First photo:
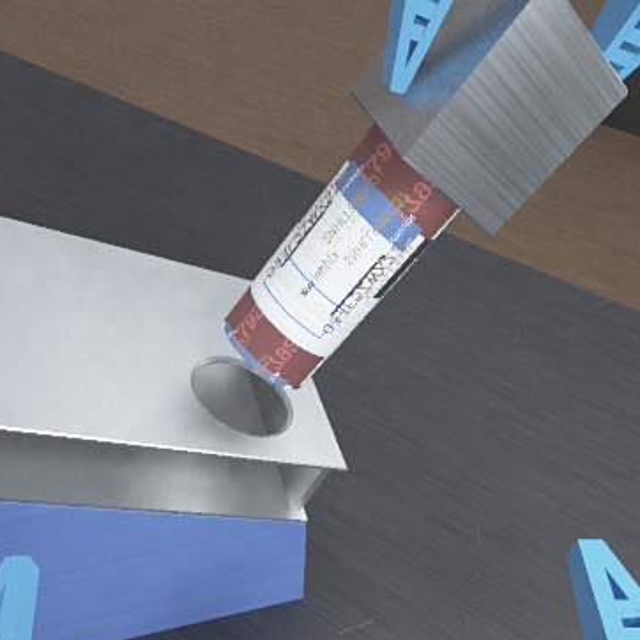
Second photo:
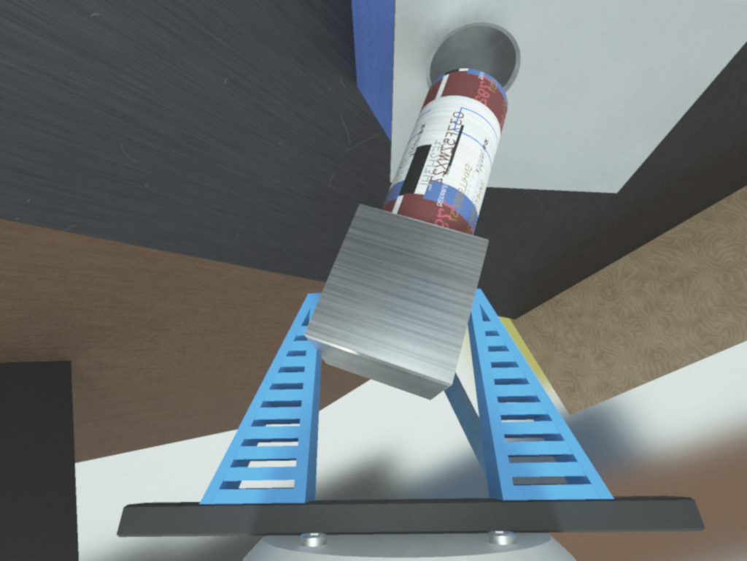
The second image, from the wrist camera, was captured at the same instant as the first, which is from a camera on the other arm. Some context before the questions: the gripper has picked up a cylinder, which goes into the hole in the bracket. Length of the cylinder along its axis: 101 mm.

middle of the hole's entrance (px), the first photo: x=243, y=395
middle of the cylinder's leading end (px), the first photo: x=264, y=351
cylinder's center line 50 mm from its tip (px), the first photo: x=384, y=207
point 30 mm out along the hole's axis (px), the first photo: x=287, y=316
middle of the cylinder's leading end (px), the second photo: x=465, y=106
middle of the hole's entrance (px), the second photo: x=471, y=71
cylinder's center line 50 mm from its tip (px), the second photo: x=428, y=218
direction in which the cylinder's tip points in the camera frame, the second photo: [0.33, -0.87, 0.36]
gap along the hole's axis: 13.9 mm
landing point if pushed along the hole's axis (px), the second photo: x=464, y=81
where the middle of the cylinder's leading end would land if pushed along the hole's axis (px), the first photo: x=245, y=386
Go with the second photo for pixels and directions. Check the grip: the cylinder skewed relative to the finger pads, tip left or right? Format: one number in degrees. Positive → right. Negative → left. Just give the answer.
20
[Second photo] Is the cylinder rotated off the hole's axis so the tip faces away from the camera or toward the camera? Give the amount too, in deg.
0 deg
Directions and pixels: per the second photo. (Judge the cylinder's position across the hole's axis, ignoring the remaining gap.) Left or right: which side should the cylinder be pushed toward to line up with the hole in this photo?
right
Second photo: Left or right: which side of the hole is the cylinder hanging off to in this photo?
left
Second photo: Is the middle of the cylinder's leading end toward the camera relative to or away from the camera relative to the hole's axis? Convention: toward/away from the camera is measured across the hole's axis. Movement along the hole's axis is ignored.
away
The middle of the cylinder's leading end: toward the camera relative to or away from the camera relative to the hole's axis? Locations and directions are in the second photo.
away
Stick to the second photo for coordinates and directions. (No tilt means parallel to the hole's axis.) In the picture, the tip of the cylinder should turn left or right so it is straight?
left
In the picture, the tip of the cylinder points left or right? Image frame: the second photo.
right
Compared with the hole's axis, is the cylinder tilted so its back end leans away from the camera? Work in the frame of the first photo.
yes
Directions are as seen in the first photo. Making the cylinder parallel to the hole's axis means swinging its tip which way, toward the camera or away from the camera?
away
